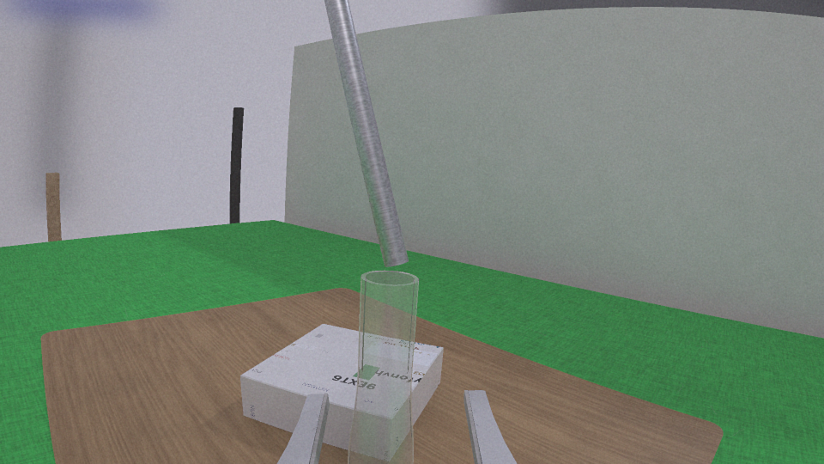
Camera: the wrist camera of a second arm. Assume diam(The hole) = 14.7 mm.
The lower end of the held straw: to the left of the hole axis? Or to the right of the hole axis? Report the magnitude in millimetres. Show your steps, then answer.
Leading end at (396, 263), hole at (390, 277)
Gap along the axis ≈ 2.1 mm
Pushed straight in, it lands at (396, 270)
Its miss has a component of 5.9 px right
Scale that way ≈ 3.27 px/mm
Offset = 5.9 / 3.27 = 1.8 mm
So: 1.8 mm right
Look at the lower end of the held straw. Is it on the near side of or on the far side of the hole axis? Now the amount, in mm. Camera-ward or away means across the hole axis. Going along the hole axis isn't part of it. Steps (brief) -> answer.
Leading end at (396, 263), hole at (390, 277)
Gap along the axis ≈ 2.1 mm
Pushed straight in, it lands at (396, 270)
Its miss has a component of 7.9 px to the far side
Scale that way ≈ 0.82 px/mm
Offset = 7.9 / 0.82 = 9.6 mm
So: 9.6 mm to the far side
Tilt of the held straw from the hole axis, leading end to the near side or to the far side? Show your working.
If it were straight, the held straw would be seen about 77° from end-on
It's seen about 82° from end-on
Its upper end leans 82 - 77 = 5° to the far side, so its leading end points to the near side
So: Near side
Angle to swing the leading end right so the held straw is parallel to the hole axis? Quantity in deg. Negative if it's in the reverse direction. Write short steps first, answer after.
Leading end at (396, 263)
50 mm back along its center line: (360, 109)
If it were straight, that would be at (406, 103)
The difference has a component of 46.3 px left
At about 3.22 px/mm, that's 46.3 / 3.22 = 14.4 mm
Its upper end leans asin(14.4 / 50) = 17° that way, so its leading end points right
So: -17
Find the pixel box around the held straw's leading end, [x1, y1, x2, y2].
[384, 260, 408, 267]
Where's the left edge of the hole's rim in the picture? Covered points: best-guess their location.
(365, 276)
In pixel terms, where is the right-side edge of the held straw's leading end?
(408, 260)
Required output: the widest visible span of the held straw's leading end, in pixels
25
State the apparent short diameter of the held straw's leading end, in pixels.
3
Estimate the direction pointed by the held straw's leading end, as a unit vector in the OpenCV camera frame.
[0.23, 0.97, 0.08]
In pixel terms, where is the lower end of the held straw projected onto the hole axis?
(390, 270)
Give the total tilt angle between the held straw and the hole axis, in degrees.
18
